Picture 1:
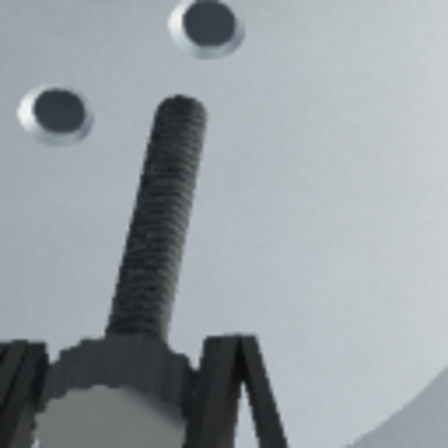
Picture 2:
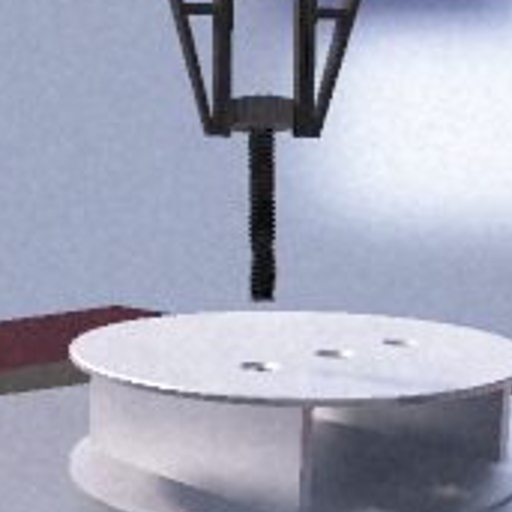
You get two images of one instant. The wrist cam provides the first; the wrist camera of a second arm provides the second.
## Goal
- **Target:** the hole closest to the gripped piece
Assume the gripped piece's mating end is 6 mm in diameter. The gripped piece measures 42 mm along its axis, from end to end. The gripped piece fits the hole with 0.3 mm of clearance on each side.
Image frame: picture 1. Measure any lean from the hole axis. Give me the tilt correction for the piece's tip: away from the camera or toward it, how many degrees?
Away from the camera, 11°
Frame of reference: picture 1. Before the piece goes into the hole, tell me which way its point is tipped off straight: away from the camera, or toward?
Toward
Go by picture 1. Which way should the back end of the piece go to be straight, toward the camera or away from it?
Toward the camera, by 11°.
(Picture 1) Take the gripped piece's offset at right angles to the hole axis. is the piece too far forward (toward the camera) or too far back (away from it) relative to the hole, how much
too far back, 4.4 mm
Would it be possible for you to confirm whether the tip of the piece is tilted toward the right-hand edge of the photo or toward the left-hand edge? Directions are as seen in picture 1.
It is tilted toward the left-hand edge.
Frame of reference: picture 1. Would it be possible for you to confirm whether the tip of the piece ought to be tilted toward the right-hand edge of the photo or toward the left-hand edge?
It ought to be tilted toward the right-hand edge.
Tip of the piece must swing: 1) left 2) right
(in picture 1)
2
